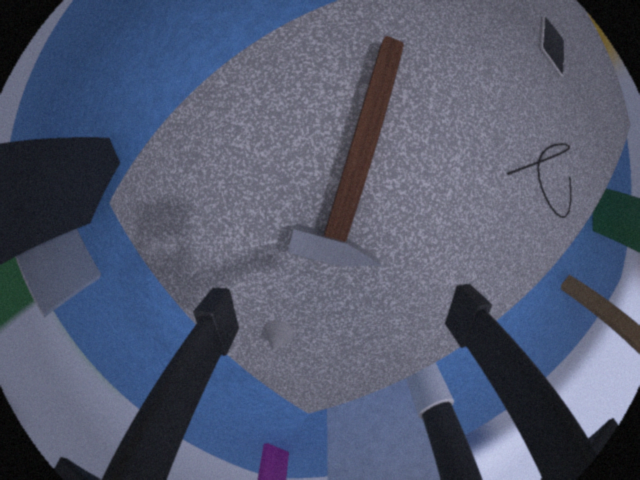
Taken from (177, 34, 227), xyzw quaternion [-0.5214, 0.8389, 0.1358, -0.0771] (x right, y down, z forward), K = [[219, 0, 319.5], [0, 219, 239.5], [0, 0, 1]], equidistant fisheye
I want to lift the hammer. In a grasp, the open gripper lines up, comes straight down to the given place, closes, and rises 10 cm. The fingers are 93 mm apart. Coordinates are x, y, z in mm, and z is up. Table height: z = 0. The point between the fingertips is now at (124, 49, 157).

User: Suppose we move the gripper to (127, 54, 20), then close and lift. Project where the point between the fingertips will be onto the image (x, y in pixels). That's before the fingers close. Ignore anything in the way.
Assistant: (326, 226)

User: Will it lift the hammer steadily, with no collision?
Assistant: No.
